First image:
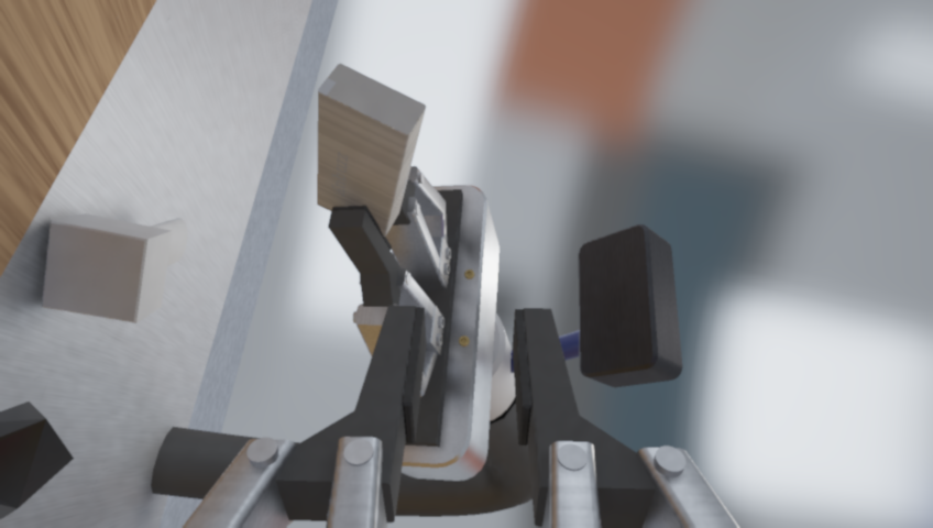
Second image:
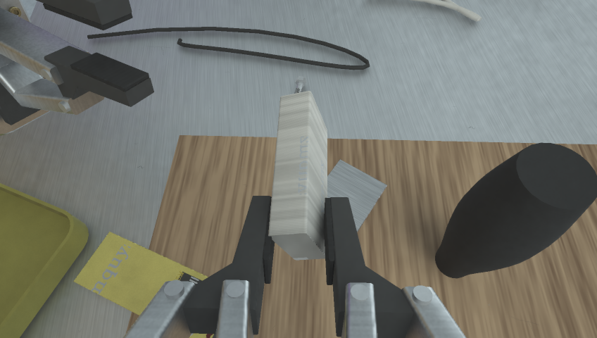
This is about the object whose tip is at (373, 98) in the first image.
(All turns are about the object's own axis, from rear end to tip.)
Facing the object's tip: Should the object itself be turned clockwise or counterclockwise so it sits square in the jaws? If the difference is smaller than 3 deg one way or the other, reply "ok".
counterclockwise
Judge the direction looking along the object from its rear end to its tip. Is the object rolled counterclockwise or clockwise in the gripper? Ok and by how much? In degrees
18 deg counterclockwise
